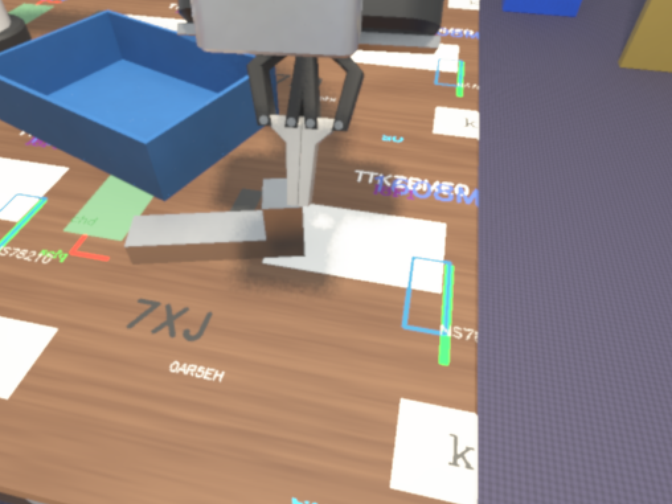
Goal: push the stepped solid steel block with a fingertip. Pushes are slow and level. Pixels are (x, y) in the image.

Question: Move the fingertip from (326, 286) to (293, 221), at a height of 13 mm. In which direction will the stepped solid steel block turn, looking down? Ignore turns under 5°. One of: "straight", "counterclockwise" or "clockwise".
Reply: counterclockwise
